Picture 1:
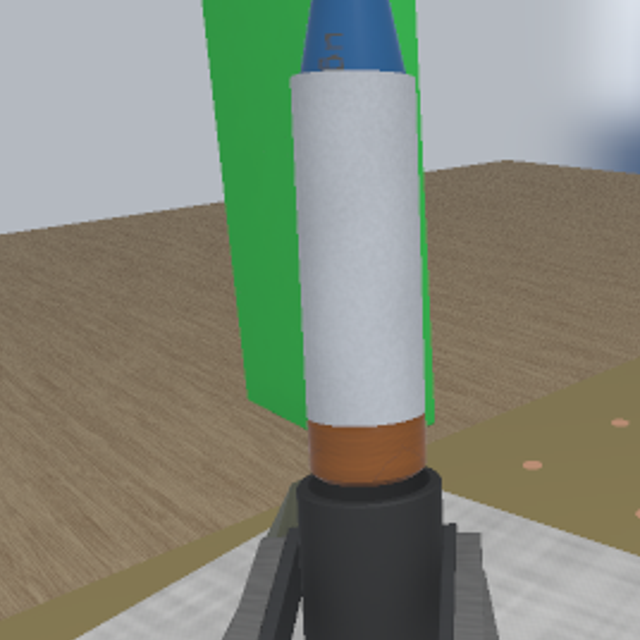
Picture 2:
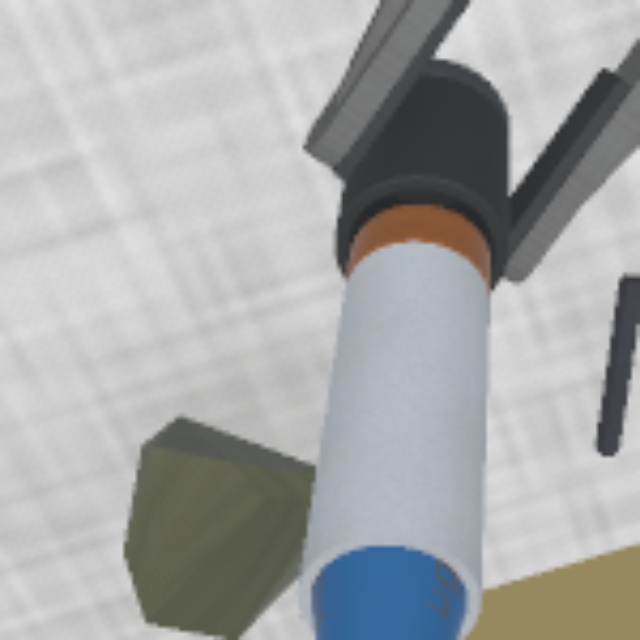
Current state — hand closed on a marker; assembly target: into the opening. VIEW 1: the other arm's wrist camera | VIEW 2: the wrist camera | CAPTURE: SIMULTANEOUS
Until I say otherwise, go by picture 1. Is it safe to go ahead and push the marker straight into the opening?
Yes. It's lined up and straight, so slide it straight in.
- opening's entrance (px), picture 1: (369, 480)
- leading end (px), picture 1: (368, 469)
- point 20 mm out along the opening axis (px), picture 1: (364, 360)
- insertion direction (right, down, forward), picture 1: [0.02, 0.99, 0.15]
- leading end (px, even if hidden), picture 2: (421, 259)
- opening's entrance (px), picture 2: (421, 251)
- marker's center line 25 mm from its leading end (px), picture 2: (410, 376)
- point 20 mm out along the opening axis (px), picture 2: (413, 342)
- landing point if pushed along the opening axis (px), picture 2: (421, 251)
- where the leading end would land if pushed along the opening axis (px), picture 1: (369, 480)

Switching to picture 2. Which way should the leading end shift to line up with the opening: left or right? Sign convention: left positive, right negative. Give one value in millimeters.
0.1
